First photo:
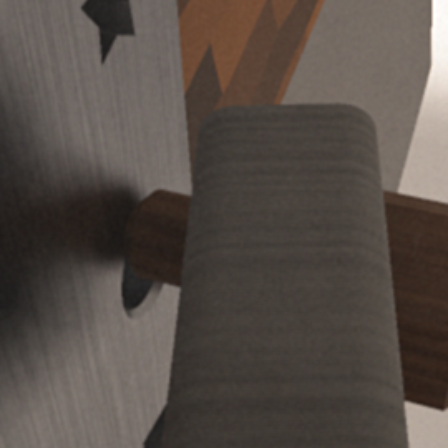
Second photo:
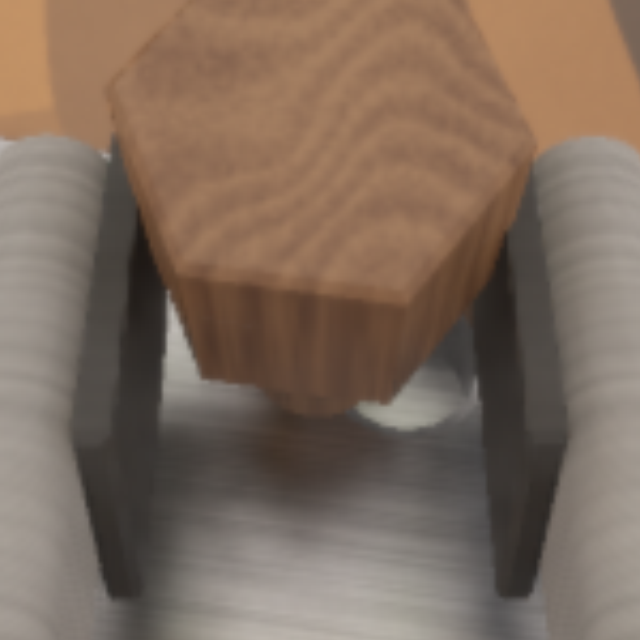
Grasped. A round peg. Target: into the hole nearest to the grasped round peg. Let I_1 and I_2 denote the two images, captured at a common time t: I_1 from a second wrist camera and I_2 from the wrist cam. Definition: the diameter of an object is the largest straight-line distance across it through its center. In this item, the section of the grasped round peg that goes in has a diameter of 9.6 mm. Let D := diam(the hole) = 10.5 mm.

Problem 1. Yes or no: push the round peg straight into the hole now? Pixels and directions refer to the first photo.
No. Shift the round peg 3.5 mm toward the bottom of the picture and 5.1 mm to the far side. Then guide it straight in.
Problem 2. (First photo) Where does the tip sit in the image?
[137, 230]
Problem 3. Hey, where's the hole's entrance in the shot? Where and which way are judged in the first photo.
[147, 266]
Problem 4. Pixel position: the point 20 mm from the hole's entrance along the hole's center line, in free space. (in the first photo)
[318, 307]
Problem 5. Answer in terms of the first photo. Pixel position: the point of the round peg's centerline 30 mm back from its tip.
[415, 295]
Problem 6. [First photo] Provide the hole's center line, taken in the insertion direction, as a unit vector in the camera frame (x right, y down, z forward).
[-0.95, -0.22, 0.22]
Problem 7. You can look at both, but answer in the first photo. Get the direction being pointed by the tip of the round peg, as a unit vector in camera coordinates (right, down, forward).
[-0.95, -0.22, 0.22]
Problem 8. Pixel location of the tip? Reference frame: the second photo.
[317, 357]
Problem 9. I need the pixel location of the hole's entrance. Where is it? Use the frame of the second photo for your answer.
[406, 352]
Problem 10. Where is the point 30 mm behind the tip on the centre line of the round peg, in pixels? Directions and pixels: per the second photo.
[319, 164]
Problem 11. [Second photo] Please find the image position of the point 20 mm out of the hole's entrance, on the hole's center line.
[425, 237]
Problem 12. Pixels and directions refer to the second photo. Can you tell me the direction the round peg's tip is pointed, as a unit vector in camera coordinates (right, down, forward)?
[-0.02, 0.39, 0.92]
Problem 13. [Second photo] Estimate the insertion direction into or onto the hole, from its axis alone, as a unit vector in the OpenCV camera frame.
[-0.01, 0.39, 0.92]
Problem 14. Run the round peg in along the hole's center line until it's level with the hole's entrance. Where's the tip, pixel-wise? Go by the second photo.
[317, 357]
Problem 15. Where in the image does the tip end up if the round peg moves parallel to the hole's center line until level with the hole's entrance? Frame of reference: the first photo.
[136, 230]
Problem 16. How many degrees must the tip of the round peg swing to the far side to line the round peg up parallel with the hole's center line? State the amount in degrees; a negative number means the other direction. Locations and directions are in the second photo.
0
